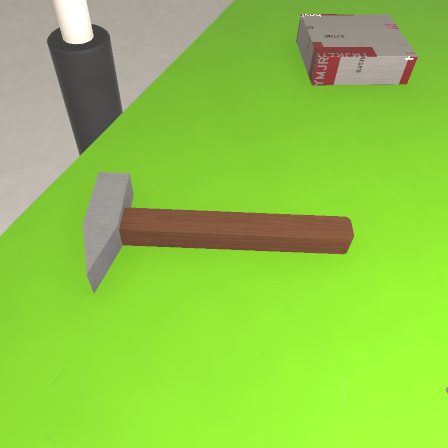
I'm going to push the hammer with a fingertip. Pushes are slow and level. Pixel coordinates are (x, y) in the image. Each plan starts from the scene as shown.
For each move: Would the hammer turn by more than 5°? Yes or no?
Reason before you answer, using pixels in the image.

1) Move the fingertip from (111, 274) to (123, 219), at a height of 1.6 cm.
Center of mass: (121, 220)
Looking along the push, its line passes 0.2 cm right of the center of mass.
That leaves almost no lever to turn it.
Answer: No

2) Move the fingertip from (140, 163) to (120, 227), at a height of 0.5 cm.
Center of mass: (121, 220)
Looking along the push, its line passes 0.2 cm right of the center of mass.
That leaves almost no lever to turn it.
Answer: No
